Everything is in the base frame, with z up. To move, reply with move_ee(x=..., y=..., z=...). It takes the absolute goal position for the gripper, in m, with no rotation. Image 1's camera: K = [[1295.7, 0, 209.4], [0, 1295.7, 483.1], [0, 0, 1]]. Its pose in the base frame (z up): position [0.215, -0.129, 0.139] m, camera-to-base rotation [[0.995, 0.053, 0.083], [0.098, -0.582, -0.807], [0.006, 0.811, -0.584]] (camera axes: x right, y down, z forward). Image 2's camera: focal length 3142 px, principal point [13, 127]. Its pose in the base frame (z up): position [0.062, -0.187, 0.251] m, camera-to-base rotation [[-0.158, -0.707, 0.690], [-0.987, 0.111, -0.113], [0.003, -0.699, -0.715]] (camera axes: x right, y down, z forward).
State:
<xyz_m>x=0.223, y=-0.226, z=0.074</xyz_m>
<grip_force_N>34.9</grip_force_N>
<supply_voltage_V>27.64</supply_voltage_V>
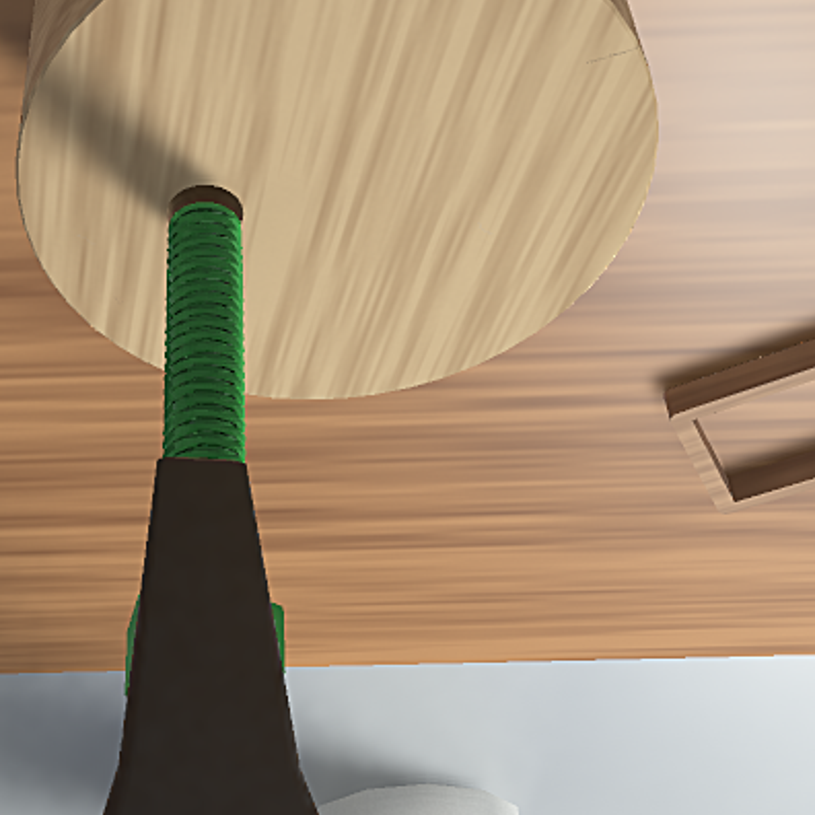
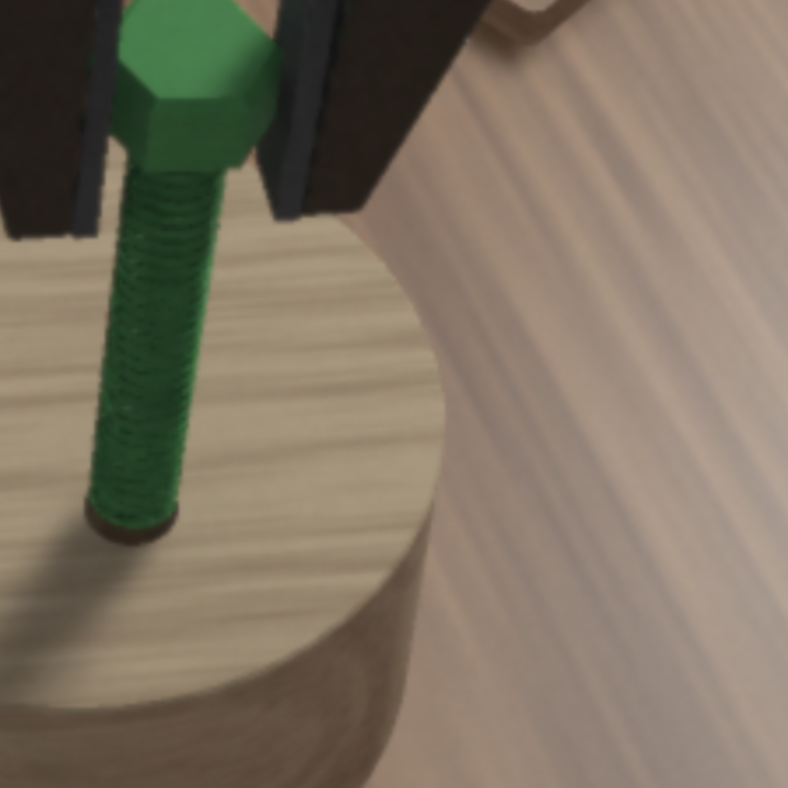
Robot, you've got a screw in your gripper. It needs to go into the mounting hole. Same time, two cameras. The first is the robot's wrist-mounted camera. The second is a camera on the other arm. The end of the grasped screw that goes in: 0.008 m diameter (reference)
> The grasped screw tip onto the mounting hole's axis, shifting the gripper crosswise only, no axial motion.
move_ee(x=0.223, y=-0.226, z=0.074)

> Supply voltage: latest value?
27.64 V
